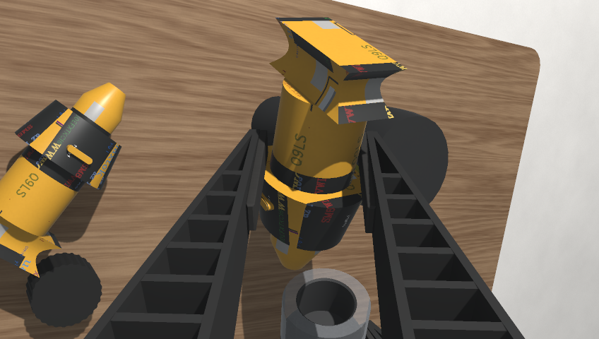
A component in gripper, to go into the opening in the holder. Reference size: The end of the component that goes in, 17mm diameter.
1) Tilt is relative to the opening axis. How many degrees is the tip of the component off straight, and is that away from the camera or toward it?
5°, toward the camera
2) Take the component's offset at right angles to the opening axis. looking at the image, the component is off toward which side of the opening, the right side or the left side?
the left side
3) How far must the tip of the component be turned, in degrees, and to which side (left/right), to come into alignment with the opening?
6 degrees, right
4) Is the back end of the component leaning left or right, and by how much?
Right, 6°
